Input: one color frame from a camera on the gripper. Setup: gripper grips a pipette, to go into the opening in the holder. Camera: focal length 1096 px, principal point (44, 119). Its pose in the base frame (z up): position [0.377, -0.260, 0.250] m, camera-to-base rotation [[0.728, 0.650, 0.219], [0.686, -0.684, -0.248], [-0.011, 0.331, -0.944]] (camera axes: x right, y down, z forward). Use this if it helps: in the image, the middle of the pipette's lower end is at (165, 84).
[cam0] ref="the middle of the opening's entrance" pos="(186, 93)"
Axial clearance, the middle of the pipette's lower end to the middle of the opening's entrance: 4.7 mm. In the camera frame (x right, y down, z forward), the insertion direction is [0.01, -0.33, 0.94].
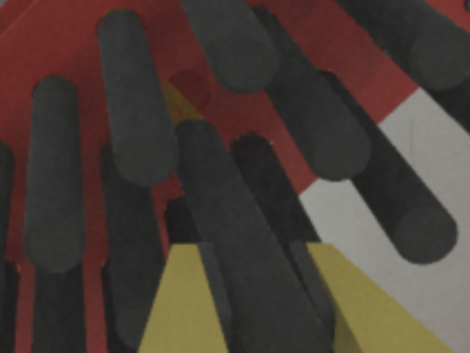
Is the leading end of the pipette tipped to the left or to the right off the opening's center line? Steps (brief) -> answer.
Leading end at (165, 84)
50 mm back along its center line: (210, 180)
If it were straight, that would be at (195, 180)
The difference has a component of 14.3 px to the right
At about 6.4 px/mm, that's 14.3 / 6.4 = 2.2 mm
Its tail end leans asin(2.2 / 50) = 3° that way, so its leading end points to the left
So: Left
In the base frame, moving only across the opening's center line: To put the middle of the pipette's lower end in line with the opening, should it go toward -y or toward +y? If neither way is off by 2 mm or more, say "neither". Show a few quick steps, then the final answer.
Move to the right ≈ 3.5 mm, along [0.45, 0.89, 0.00]
Move away from the viewer ≈ 4.7 mm, along [0.89, -0.45, 0.00]
y: 3.5 × 0.89 + 4.7 × -0.45 = 1.0 mm
So: neither
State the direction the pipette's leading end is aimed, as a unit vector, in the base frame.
[-0.03, -0.03, -1.00]
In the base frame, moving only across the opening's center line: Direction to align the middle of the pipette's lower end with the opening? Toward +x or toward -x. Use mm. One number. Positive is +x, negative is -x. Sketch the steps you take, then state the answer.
Move to the right ≈ 3.5 mm, along [0.45, 0.89, 0.00]
Move away from the viewer ≈ 4.7 mm, along [0.89, -0.45, 0.00]
x: 3.5 × 0.45 + 4.7 × 0.89 = 5.8 mm
So: +5.8
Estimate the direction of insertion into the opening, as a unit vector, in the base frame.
[0.00, 0.00, -1.00]
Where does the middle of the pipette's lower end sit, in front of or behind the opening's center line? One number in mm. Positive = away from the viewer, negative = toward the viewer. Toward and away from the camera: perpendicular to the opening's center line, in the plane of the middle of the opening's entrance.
-4.7
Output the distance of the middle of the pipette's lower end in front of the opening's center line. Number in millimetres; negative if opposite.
+4.7
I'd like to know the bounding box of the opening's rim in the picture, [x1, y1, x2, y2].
[162, 70, 210, 115]
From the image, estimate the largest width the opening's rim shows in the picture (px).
48 px
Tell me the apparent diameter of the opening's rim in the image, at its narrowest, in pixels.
45 px
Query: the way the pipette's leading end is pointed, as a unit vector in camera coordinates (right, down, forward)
[-0.04, -0.33, 0.94]
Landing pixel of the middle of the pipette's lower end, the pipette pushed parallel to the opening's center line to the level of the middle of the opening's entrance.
(163, 77)
